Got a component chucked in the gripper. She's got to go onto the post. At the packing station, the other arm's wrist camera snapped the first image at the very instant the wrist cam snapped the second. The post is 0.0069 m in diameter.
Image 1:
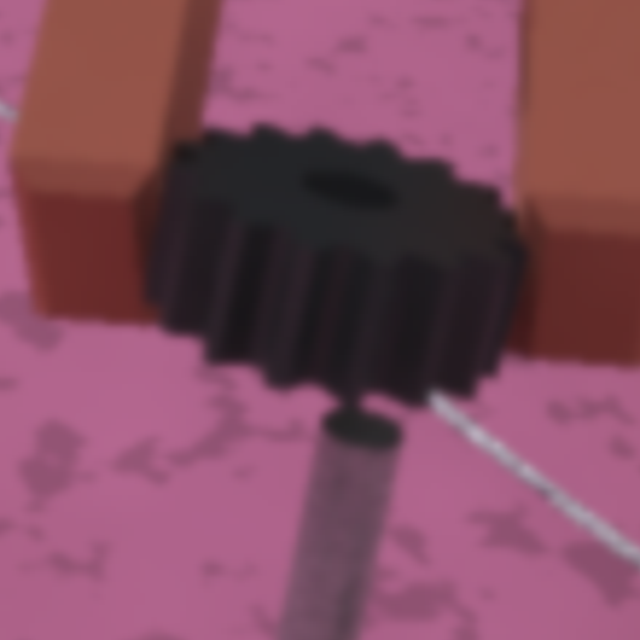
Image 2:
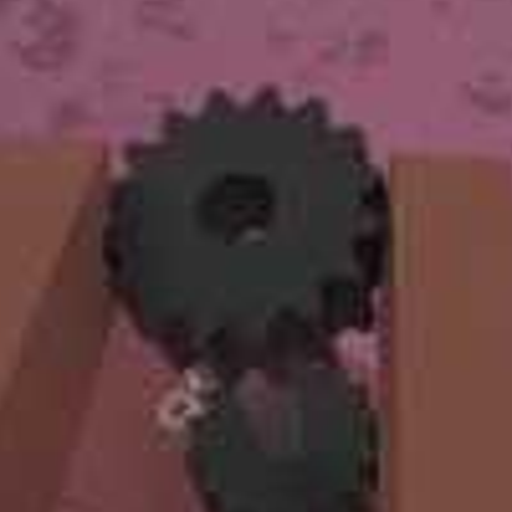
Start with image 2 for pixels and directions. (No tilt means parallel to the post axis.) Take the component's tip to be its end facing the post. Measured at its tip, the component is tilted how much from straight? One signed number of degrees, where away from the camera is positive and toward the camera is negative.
+1.8°

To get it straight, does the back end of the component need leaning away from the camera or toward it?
Away from the camera

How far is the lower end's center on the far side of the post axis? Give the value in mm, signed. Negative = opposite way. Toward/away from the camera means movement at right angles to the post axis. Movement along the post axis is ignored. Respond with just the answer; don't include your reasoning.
-2.7

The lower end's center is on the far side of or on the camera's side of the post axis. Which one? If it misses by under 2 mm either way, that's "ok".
camera's side

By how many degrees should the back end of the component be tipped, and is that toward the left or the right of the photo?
2.6°, toward the right.

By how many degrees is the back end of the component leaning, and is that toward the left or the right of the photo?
2.6°, toward the left.

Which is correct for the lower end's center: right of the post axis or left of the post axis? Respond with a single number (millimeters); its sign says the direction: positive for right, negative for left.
4.2

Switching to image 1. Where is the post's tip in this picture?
(362, 428)

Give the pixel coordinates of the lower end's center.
(319, 323)

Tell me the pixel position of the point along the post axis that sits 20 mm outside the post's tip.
(409, 202)

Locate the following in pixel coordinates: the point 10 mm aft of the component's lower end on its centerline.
(346, 208)

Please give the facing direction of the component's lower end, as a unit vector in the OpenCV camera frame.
[-0.16, 0.93, 0.34]

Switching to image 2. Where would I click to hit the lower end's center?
(259, 262)

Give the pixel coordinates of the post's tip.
(227, 291)

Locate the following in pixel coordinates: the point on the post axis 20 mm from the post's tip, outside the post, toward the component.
(190, 192)

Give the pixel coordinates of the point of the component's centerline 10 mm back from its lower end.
(239, 215)

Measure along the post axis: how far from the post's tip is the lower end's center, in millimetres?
7.9 mm

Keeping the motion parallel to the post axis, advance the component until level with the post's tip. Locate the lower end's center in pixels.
(270, 299)

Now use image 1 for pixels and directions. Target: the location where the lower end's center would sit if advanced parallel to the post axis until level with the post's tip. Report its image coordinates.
(302, 409)

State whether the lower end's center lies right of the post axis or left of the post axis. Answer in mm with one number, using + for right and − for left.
-4.9

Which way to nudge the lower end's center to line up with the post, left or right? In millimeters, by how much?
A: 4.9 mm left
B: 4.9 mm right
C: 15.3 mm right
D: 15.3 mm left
B
